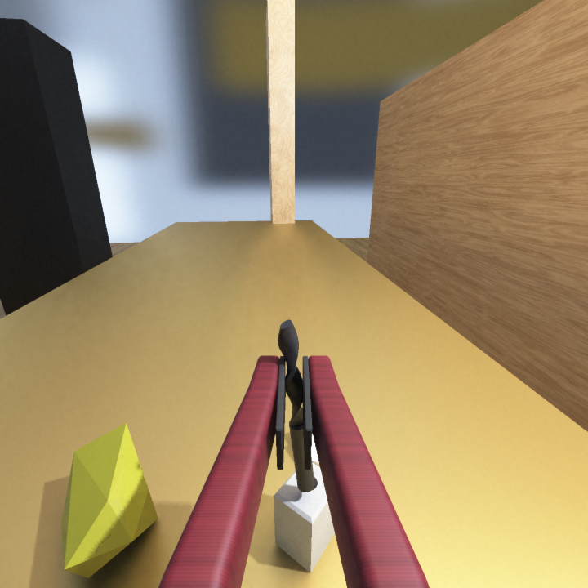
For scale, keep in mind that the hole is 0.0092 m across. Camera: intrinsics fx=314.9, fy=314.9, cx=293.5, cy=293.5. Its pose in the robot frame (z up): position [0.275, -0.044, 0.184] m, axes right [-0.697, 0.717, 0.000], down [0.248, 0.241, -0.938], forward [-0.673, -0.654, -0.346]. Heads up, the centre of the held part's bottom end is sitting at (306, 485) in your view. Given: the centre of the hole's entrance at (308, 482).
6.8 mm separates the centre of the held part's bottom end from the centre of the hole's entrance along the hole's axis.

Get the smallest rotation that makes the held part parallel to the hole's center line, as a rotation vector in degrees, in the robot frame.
[-5, -4, 0]

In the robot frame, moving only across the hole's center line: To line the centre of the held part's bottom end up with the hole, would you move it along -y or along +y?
-y

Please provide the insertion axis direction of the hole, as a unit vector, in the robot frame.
[0.00, 0.00, -1.00]

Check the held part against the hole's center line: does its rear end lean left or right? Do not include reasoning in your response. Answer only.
Left

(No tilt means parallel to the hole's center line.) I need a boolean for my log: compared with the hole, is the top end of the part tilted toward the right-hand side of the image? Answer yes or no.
no

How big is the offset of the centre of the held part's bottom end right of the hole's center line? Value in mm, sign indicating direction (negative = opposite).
-1

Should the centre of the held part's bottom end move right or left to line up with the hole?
Right

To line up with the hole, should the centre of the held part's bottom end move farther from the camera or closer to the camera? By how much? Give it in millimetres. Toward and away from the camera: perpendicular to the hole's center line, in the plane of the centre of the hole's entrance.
7 mm farther

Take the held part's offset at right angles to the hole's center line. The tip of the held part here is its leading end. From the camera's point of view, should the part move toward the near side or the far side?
Toward the far side.

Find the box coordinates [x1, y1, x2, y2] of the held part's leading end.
[299, 479, 313, 492]

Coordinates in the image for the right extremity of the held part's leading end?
(313, 485)

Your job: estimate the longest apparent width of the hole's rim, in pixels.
18

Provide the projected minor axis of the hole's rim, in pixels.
16

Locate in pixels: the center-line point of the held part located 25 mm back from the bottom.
(301, 445)

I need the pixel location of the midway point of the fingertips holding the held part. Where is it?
(294, 374)

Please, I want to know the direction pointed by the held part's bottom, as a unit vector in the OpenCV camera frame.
[0.11, 0.94, 0.34]

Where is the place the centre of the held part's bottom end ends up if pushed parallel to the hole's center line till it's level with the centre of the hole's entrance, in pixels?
(306, 495)

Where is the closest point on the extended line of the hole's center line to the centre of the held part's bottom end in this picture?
(308, 472)
